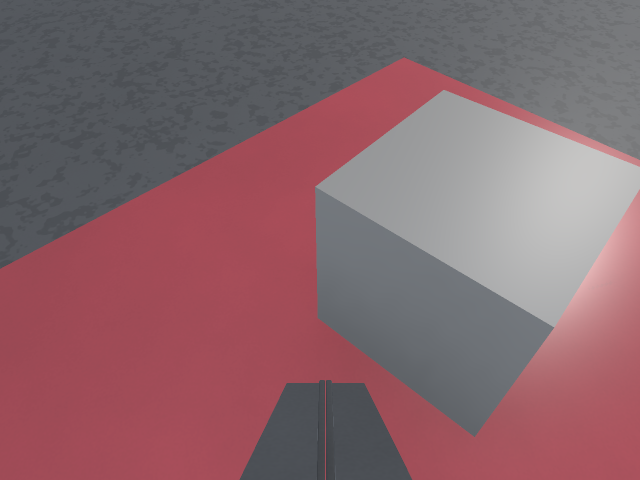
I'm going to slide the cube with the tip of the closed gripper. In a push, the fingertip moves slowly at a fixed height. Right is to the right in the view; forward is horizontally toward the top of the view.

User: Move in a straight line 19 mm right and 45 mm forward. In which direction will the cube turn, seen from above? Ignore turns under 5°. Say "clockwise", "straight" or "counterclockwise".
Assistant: clockwise
